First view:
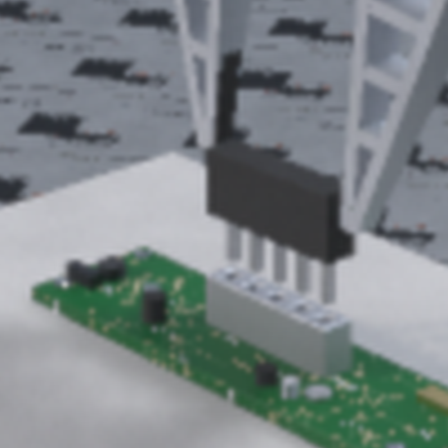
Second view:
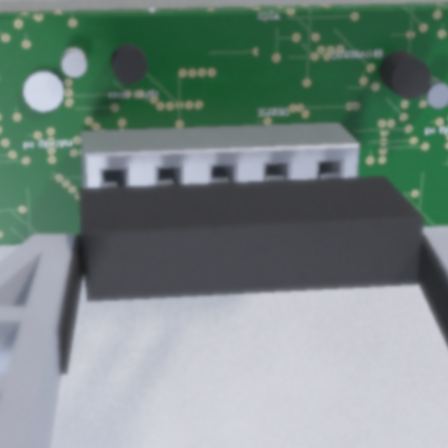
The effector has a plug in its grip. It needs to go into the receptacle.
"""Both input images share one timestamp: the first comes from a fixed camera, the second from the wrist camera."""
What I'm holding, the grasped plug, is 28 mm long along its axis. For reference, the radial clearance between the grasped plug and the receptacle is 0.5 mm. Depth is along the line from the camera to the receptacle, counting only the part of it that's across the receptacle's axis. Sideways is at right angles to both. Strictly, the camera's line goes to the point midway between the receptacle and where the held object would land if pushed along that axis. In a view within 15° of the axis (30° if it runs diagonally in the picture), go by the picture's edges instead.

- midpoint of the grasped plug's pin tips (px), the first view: (280, 281)
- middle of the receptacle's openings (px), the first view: (277, 295)
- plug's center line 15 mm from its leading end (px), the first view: (279, 220)
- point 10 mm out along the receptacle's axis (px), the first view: (276, 255)
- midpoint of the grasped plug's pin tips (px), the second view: (219, 186)
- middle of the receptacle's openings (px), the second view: (223, 177)
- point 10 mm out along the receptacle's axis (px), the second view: (235, 199)
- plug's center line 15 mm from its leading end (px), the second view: (237, 222)
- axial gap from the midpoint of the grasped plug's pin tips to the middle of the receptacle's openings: 4.1 mm
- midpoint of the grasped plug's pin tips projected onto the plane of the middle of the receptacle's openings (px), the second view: (215, 177)
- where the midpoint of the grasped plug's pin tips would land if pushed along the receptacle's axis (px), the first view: (280, 297)

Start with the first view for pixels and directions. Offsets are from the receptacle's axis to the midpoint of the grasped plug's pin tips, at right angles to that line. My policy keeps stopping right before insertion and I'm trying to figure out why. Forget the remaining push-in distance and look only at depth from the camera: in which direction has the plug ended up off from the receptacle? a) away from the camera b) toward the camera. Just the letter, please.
b

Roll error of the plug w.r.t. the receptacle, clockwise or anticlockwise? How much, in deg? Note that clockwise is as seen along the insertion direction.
0 degrees

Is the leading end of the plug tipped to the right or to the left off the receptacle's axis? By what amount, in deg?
0 degrees
